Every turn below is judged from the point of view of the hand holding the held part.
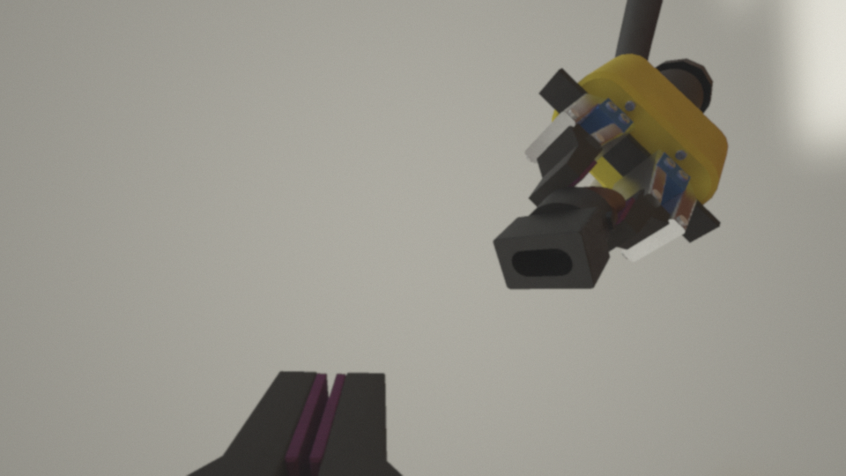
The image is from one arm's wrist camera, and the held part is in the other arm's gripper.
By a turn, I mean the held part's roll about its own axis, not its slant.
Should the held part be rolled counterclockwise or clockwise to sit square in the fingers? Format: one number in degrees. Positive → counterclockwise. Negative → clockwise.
-31.0

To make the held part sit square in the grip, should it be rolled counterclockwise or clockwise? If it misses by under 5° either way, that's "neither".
clockwise
